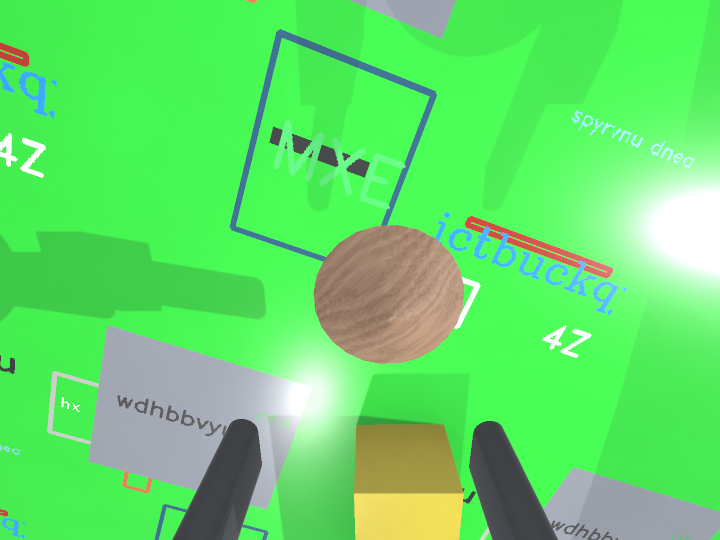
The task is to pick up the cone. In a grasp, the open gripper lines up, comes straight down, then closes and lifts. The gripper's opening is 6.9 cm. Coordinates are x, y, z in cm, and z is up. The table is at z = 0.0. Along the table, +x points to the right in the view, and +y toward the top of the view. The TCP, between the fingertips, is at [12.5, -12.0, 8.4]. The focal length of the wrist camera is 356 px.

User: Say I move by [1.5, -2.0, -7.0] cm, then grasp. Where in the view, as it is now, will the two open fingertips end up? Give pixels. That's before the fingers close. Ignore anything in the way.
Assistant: [327, 372] and [457, 373]

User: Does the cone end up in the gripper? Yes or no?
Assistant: No
